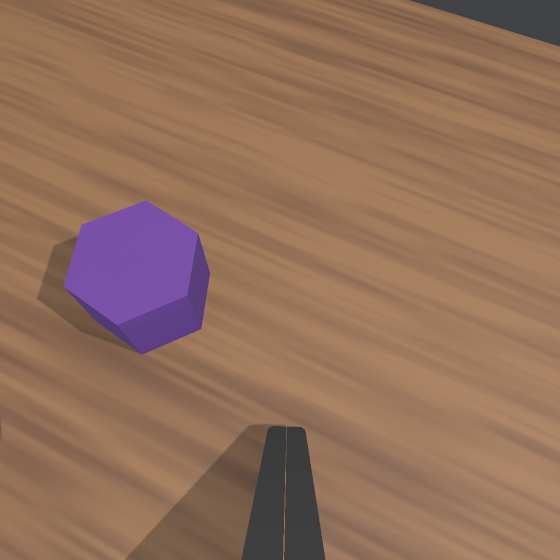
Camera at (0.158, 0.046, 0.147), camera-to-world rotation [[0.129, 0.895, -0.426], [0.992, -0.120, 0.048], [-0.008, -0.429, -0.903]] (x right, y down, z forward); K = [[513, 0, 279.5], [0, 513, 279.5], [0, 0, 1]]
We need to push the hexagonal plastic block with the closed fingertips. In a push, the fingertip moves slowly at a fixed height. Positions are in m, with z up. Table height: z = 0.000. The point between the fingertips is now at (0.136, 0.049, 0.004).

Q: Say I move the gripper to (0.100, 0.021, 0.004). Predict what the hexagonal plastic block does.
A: It slides along with almost no turn.

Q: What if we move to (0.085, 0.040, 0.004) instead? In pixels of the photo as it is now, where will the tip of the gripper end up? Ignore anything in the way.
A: (234, 268)
